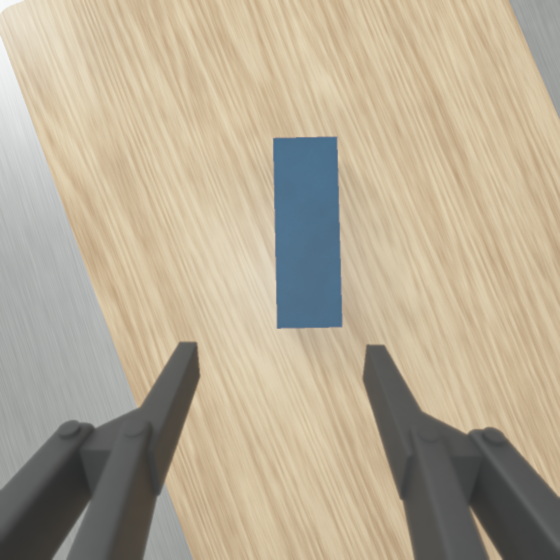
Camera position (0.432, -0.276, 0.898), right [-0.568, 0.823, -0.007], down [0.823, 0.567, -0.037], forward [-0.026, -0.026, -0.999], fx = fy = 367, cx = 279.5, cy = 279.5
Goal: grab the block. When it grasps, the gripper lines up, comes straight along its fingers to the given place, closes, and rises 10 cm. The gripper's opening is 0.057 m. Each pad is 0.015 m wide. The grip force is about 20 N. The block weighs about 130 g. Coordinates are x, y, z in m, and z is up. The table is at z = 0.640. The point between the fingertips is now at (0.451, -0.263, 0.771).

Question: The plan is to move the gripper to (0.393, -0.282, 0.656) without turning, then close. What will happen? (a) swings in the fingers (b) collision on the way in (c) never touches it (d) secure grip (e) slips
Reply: d
